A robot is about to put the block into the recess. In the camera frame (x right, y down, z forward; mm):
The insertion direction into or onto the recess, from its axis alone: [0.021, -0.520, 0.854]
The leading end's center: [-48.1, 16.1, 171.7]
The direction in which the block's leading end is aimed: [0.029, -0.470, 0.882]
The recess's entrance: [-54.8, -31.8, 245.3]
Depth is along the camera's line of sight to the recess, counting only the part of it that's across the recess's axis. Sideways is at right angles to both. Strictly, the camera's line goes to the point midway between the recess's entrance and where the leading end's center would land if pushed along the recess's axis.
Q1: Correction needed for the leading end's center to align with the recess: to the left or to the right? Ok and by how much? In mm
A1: 8.8 mm left
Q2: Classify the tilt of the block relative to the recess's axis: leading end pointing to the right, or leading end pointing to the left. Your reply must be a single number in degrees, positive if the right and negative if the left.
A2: +2
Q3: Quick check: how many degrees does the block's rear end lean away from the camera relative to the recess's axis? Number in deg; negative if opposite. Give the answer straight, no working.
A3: -3
